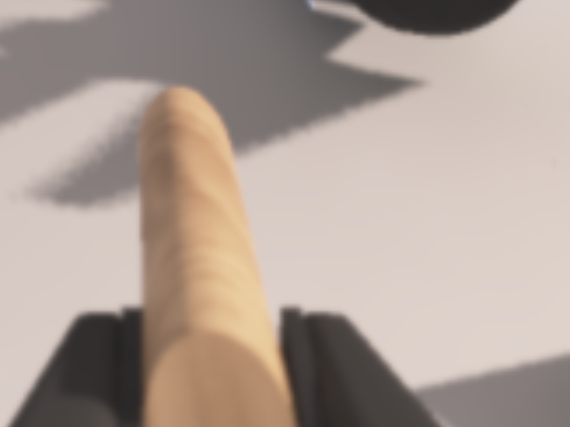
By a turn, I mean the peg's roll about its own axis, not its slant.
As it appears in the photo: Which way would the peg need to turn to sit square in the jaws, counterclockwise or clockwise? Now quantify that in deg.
12° clockwise
